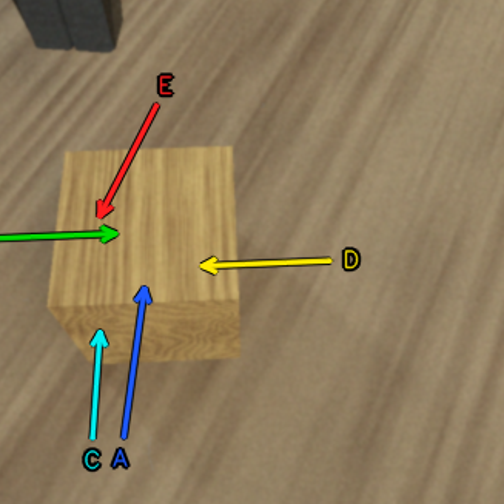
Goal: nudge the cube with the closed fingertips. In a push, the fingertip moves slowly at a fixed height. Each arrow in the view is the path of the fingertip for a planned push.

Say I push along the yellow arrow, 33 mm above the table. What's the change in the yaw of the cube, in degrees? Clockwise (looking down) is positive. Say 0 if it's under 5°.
13
